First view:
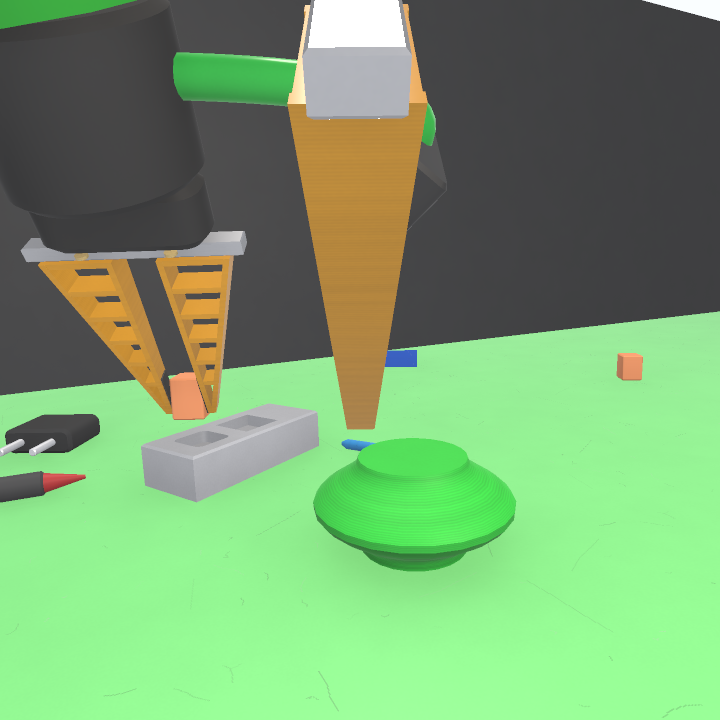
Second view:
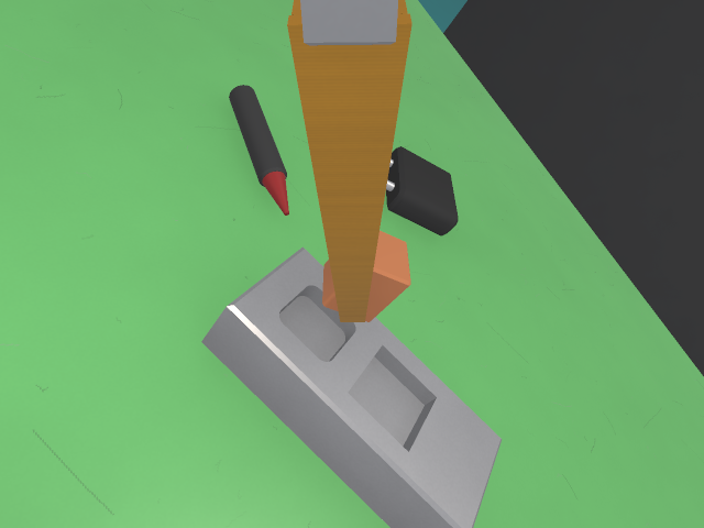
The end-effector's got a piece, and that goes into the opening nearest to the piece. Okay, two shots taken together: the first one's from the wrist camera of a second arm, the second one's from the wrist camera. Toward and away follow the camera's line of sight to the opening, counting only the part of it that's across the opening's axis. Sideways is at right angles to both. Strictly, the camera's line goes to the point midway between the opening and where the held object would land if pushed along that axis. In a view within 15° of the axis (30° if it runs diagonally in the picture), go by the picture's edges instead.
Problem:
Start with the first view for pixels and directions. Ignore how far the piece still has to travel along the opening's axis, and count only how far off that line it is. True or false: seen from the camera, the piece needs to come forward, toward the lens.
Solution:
True
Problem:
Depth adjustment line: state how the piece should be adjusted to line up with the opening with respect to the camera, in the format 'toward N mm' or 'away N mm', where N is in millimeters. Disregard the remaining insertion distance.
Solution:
toward 4 mm
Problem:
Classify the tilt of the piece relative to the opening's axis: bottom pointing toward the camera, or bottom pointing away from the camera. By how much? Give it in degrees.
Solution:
0 deg
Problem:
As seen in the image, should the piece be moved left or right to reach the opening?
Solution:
Right
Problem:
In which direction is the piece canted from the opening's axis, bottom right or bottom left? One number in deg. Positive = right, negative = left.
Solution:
0
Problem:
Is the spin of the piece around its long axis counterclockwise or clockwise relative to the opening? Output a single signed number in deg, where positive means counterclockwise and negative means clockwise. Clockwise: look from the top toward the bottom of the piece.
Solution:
+33
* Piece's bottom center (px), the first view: [193, 415]
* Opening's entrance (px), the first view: [201, 438]
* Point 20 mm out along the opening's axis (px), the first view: [198, 399]
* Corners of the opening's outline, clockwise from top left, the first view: [171, 441], [204, 430], [231, 435], [199, 447]
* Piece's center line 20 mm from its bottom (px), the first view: [190, 376]
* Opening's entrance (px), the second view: [319, 321]
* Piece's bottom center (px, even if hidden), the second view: [345, 293]
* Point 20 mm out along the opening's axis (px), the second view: [354, 285]
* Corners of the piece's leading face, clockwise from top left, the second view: [324, 266], [366, 282], [367, 321], [323, 306]
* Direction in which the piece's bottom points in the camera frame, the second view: [-0.52, 0.57, 0.63]
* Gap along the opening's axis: 11 mm
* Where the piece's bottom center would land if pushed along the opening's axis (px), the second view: [327, 313]
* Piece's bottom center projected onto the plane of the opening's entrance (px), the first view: [195, 437]
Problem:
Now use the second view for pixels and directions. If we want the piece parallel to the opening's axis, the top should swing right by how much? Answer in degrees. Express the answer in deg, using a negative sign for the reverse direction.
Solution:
0
